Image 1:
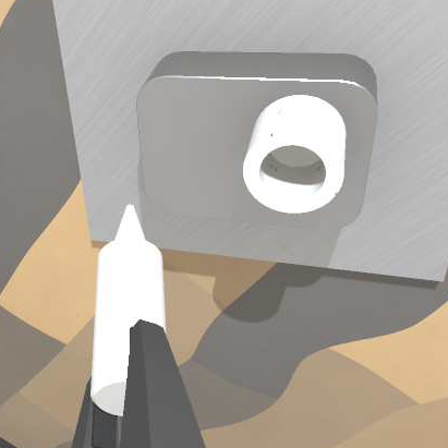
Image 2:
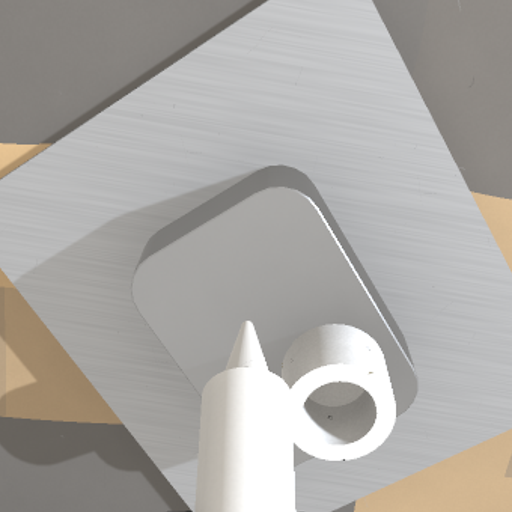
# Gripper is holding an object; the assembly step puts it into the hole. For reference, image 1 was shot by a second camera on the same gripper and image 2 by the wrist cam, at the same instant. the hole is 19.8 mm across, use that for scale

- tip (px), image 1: x=130, y=207
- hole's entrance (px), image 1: x=292, y=173
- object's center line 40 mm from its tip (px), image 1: x=129, y=314
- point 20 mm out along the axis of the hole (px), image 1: x=285, y=210
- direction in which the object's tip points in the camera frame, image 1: [0.02, -0.71, 0.71]
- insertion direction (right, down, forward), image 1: [0.31, -0.59, 0.74]
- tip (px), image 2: x=247, y=324
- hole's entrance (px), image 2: x=339, y=413
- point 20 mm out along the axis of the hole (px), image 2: x=344, y=456
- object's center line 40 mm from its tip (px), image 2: x=245, y=472
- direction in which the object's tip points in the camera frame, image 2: [0.02, -0.71, 0.71]
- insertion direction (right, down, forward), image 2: [0.05, -0.45, 0.89]
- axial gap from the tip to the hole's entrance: 26 mm
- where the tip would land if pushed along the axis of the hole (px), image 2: x=250, y=280
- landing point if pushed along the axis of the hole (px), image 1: x=152, y=163

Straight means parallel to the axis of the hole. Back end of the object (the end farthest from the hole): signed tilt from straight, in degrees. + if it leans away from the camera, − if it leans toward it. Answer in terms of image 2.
18°

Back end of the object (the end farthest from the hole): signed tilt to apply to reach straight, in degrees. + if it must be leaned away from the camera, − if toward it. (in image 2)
-18°

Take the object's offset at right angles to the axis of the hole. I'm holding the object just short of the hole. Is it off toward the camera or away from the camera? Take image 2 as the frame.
It's off toward the camera.

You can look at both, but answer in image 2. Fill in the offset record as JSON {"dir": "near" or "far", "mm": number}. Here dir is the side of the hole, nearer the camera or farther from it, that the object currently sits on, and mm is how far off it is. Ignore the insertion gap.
{"dir": "near", "mm": 40}

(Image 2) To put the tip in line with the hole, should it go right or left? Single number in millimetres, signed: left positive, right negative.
-21

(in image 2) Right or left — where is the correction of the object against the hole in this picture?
Right

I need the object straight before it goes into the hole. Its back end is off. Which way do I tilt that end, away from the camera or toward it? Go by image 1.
Toward the camera.
